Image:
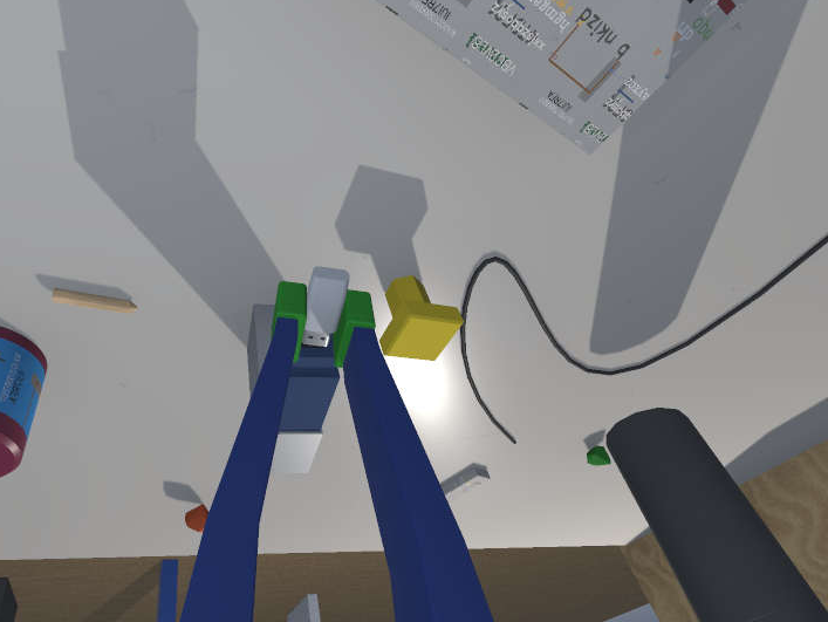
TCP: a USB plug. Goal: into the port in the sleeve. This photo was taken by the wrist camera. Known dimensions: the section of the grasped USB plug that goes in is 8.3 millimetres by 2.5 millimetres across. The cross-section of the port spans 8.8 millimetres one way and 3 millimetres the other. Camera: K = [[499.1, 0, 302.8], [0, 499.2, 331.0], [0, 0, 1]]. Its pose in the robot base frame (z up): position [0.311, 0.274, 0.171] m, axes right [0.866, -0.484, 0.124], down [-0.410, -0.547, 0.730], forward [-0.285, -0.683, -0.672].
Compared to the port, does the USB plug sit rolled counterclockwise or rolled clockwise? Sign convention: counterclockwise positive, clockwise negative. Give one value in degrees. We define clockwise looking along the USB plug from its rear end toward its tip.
-8
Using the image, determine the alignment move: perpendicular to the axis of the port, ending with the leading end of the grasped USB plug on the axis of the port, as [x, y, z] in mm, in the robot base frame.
[1.7, -1.4, -8.3]
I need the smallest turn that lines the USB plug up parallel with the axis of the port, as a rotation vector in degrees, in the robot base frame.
[4, -3, 0]
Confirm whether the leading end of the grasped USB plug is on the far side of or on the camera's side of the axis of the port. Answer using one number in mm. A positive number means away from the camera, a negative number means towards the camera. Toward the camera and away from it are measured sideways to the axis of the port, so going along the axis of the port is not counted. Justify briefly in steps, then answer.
Tip at (314, 343), port at (311, 344)
Gap along the axis ≈ 10.0 mm
Pushed straight in, it lands at (308, 363)
Its miss has a component of 19.3 px towards the camera
Scale that way ≈ 2.25 px/mm
Offset = 19.3 / 2.25 = 8.6 mm
So: -8.6
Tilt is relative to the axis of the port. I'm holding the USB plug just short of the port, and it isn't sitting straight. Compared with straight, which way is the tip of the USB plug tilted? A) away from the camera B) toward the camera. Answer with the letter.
B
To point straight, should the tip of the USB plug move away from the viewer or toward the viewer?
away
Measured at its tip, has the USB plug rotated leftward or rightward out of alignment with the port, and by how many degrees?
Rightward, 2°
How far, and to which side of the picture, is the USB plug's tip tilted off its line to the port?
2° to the right
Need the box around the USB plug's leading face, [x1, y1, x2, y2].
[301, 339, 327, 347]
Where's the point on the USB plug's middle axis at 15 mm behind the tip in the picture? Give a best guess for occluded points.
(323, 305)
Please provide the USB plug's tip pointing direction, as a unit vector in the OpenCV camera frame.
[-0.16, 0.74, 0.65]
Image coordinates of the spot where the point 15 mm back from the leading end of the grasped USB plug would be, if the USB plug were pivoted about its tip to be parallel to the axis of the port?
(324, 308)
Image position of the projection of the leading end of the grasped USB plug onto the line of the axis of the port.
(317, 323)
